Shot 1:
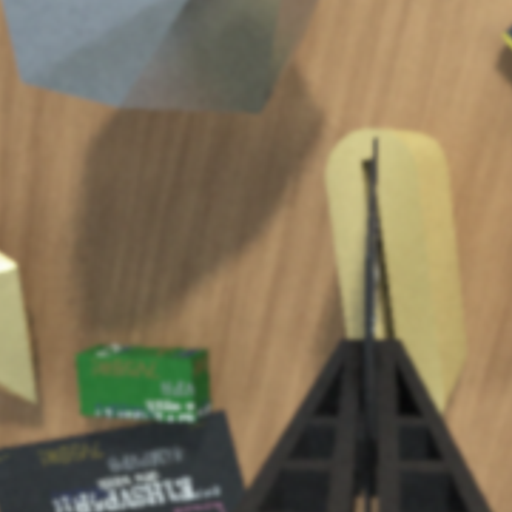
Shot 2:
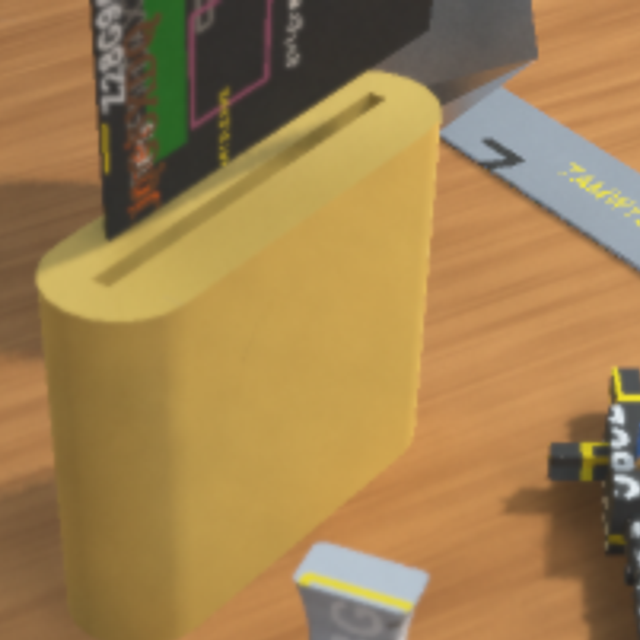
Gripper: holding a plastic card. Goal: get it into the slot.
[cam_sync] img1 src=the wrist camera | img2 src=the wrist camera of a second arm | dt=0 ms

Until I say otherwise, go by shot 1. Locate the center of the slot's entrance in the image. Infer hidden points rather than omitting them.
[383, 289]
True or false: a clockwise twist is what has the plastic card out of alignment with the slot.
True
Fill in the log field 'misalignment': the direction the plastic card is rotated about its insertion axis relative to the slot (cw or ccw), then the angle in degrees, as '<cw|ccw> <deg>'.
cw 9
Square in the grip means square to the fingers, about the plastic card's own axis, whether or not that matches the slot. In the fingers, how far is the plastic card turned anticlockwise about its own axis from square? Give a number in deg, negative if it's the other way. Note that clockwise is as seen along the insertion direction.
0
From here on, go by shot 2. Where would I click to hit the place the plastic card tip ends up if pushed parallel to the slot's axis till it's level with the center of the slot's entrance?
[271, 164]
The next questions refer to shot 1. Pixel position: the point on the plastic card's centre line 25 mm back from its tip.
[373, 305]
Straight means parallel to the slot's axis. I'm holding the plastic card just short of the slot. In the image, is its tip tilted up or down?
Up
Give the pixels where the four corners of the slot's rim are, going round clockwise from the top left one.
[360, 159], [372, 157], [405, 412], [393, 412]
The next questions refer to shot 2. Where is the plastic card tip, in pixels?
[272, 132]
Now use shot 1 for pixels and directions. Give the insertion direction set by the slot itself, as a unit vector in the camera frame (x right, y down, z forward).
[0.21, -0.24, 0.95]
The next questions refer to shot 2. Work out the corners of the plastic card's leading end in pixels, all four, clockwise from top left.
[113, 233], [416, 32], [421, 36], [118, 237]
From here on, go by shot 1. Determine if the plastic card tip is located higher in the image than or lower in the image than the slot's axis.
Higher
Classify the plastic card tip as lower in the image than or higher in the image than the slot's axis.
Higher
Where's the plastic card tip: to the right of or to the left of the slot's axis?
Left
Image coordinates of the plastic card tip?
[374, 267]
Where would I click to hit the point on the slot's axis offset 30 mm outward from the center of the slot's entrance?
[352, 314]
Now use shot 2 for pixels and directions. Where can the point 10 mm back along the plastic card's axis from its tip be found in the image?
[275, 64]
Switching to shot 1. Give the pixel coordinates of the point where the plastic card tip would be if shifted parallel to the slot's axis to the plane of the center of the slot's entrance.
[378, 264]
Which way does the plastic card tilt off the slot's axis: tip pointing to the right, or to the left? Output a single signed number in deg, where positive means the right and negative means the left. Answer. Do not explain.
-11
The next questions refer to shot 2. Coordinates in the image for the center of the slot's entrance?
[247, 184]
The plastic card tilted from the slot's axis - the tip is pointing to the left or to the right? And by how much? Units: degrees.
1° left
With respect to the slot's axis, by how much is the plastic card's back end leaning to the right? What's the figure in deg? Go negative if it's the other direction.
1
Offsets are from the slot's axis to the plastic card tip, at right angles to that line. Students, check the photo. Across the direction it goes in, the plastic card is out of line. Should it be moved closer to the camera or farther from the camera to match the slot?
Closer
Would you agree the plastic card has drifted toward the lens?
No
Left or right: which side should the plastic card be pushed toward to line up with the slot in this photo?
left
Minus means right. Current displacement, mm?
-3.1 mm
